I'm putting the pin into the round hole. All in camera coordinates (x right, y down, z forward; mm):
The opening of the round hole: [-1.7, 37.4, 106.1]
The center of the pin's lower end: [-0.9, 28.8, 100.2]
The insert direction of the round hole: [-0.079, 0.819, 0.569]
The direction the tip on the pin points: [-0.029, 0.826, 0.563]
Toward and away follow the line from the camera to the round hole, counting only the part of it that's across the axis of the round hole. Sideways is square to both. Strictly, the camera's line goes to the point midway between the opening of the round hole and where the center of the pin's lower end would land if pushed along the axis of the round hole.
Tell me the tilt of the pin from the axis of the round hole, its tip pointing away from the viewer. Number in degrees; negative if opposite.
0

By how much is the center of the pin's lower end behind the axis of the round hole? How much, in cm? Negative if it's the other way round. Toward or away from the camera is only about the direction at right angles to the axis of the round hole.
0.00

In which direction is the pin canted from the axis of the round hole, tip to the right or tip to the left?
Right
